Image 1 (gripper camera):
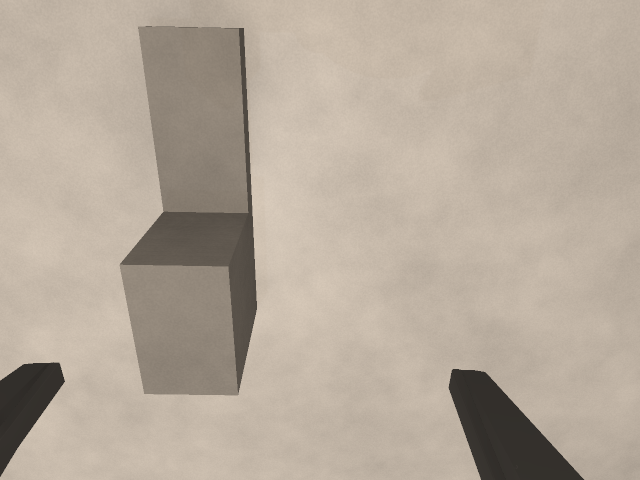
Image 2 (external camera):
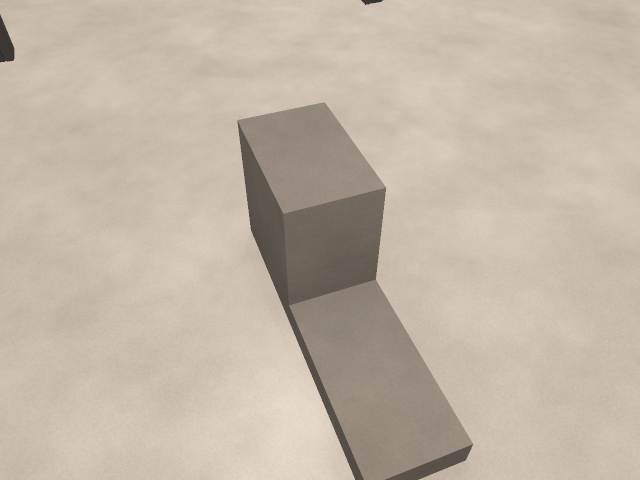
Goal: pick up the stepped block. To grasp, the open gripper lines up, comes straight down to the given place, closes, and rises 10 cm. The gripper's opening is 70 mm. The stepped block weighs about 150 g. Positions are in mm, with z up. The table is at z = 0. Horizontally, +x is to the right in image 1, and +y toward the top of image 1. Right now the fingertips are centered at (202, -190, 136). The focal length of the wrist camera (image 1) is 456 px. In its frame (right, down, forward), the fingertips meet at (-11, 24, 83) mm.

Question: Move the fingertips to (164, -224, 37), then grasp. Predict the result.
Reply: It's held firmly, and lifts cleanly.

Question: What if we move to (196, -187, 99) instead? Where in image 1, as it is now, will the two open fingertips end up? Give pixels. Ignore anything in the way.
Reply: (112, 260) and (390, 265)

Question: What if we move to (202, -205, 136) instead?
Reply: (82, 433) and (439, 439)

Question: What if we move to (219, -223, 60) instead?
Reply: (240, 298) and (431, 302)

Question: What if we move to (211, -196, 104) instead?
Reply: (172, 300) and (451, 306)
